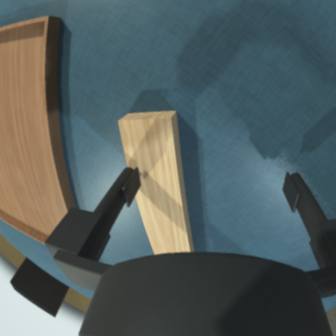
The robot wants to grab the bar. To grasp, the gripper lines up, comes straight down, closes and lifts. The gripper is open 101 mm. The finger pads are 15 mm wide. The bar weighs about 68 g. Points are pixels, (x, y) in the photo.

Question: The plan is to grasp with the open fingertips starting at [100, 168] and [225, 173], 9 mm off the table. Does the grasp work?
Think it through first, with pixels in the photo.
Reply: Way in: clear.
The fingers overlap it by 9 mm from their tips.
Width at the pads: 36 mm
Once gripped, the pads press on it head-on.
Weight: about 68 g
Center of mass: [165, 213], 42 mm horizontally from the middle of where it's gripped
The pads can hold that.
Answer: Yes
